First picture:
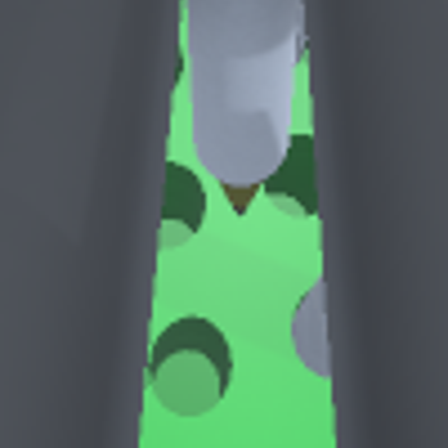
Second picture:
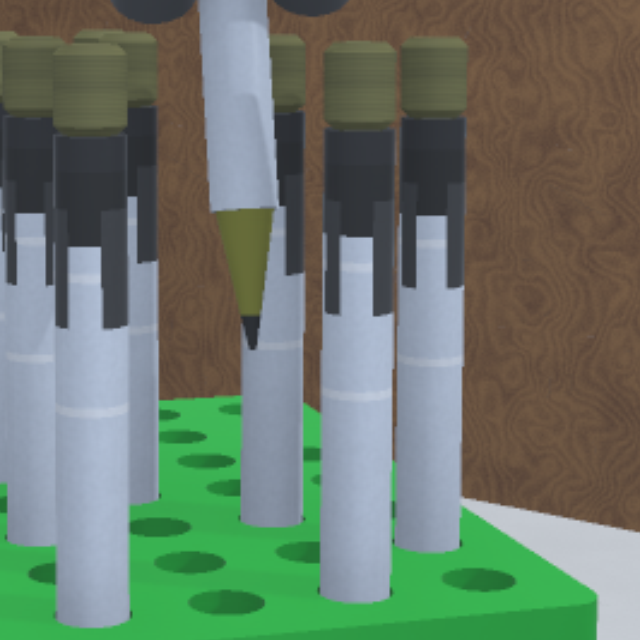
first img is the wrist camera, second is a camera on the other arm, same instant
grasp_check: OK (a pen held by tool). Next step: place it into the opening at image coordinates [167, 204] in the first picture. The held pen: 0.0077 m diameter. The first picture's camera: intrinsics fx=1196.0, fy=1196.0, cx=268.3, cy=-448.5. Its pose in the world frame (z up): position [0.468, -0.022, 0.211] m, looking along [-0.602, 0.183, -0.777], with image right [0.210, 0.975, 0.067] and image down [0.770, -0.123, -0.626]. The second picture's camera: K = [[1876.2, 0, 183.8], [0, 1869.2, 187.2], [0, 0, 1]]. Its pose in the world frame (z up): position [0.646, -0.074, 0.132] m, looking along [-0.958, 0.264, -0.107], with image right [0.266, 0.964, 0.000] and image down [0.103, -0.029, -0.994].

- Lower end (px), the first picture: (240, 211)
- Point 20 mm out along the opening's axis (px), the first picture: (167, 162)
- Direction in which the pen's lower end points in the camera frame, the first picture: [-0.02, 0.75, 0.66]
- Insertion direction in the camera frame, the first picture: [-0.07, 0.63, 0.78]
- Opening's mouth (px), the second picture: (189, 562)
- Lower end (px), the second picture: (252, 350)
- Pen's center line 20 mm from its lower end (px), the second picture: (242, 172)
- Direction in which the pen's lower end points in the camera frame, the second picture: [0.06, 1.00, -0.07]
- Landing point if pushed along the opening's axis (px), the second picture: (252, 575)
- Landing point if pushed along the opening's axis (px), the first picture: (228, 260)
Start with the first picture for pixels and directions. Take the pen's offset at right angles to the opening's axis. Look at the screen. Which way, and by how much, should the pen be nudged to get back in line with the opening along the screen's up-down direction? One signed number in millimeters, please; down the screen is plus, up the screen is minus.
-5.2 mm
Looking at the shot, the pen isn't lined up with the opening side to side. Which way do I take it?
Left
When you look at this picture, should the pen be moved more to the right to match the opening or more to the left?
left
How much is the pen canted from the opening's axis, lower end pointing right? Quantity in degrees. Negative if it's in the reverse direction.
3
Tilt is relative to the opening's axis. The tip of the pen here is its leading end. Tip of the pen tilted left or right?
Right
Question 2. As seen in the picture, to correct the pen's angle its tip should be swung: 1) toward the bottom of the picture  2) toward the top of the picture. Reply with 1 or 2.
2
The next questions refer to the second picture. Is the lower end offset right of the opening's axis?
Yes
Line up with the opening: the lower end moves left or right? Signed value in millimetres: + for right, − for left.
-7.1
